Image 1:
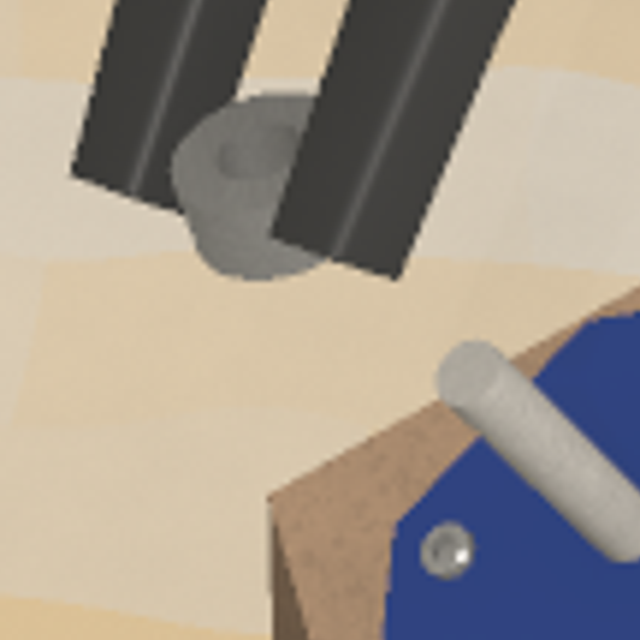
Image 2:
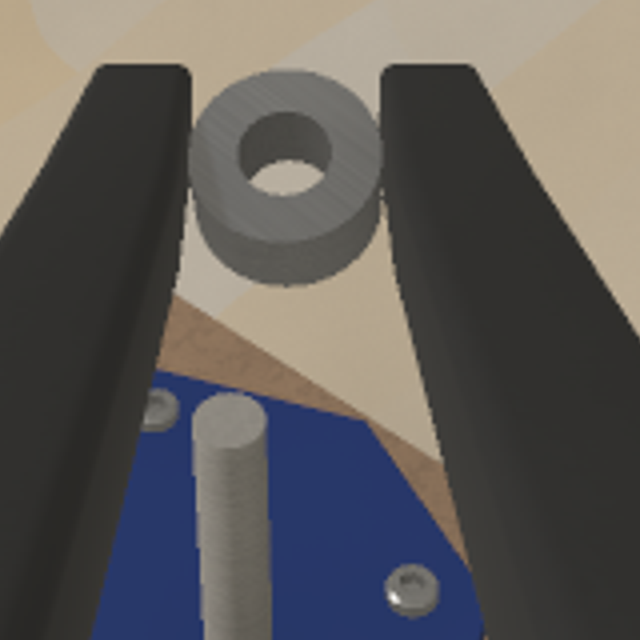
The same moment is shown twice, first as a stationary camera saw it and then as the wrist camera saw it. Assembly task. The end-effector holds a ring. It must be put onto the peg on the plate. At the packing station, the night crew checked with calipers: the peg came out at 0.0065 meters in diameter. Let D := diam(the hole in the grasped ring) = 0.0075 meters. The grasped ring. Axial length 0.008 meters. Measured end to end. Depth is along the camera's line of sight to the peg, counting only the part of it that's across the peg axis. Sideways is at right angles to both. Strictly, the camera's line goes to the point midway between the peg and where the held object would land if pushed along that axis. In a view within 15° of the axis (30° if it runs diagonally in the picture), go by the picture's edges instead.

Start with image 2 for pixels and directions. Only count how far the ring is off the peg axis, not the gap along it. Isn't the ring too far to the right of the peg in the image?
Yes
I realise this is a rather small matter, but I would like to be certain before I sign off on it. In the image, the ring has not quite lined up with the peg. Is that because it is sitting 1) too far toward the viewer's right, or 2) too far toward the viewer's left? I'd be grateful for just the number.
1
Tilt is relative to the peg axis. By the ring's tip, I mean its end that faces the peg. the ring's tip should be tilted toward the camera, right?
yes
